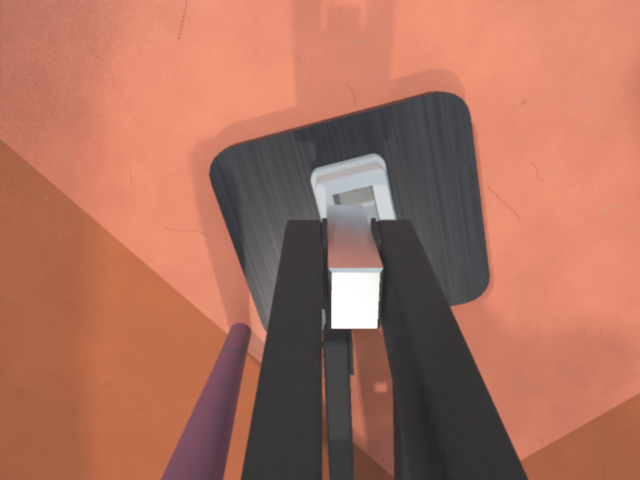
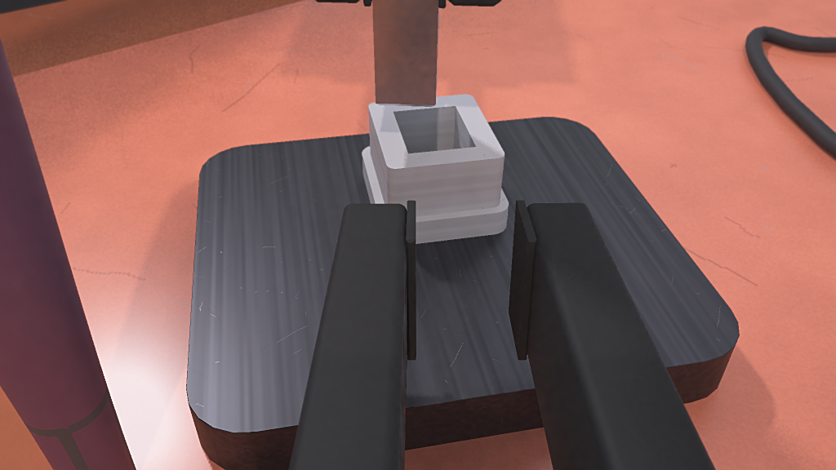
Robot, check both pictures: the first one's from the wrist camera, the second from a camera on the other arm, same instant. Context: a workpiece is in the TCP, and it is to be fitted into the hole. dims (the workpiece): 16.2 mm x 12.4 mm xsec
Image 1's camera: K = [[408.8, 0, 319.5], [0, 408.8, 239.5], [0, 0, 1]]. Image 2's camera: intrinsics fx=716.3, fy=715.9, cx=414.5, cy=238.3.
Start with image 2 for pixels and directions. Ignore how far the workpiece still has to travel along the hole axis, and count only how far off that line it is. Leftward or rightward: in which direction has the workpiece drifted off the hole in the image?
Leftward
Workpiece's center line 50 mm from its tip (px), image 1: (354, 297)
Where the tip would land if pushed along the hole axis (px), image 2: (407, 130)
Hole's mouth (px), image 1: (357, 213)
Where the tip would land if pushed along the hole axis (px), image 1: (342, 217)
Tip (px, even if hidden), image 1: (344, 226)
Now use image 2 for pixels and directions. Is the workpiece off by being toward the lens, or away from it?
Toward the lens, 1.2 mm.
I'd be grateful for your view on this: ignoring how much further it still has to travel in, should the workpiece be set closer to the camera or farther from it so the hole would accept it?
farther
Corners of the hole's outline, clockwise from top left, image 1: (332, 195), (372, 184), (382, 232), (343, 241)
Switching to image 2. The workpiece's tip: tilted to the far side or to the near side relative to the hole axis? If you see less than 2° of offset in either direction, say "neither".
neither
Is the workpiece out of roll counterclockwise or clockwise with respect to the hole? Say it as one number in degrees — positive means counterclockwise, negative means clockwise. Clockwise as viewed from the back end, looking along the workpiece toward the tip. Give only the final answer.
-14
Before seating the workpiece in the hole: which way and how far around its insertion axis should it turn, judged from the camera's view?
counterclockwise 14°
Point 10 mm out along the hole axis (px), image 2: (434, 88)
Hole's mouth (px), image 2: (433, 128)
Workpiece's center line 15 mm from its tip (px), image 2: (407, 22)
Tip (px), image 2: (407, 89)
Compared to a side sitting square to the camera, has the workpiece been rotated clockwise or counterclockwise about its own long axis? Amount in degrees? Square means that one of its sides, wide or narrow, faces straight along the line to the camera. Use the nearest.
Clockwise, 3°
